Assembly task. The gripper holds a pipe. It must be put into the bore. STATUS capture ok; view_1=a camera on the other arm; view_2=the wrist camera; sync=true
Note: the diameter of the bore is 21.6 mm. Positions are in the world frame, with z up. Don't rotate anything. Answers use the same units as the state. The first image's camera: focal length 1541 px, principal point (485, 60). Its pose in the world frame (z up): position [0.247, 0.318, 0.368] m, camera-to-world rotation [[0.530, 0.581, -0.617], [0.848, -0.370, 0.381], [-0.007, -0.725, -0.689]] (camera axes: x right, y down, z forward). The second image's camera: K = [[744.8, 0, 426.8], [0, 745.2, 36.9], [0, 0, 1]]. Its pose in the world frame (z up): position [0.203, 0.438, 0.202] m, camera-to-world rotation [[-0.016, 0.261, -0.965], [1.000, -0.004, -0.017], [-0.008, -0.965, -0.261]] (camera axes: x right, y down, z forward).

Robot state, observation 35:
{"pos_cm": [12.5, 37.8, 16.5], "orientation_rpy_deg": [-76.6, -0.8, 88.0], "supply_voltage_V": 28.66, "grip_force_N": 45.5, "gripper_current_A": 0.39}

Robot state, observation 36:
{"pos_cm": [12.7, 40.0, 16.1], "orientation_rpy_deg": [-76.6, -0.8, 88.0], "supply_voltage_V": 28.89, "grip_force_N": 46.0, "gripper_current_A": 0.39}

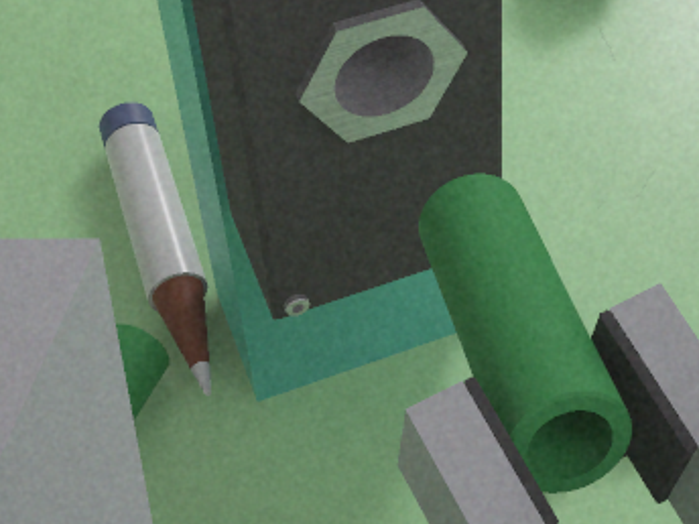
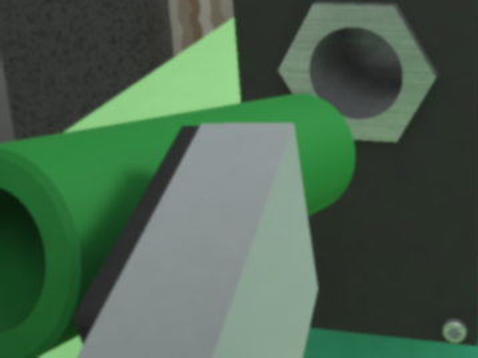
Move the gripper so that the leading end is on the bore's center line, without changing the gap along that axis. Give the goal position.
[12.7, 39.8, 16.2]
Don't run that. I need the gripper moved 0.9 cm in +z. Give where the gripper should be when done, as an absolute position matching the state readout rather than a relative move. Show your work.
Now at [12.7, 40.0, 16.1]
Move by [0.0, 0.0, 0.9]
x: 12.7 + 0.0 = 12.7
y: 40.0 + 0.0 = 40.0
z: 16.1 + 0.9 = 17.0
Answer: [12.7, 40.0, 17.0]
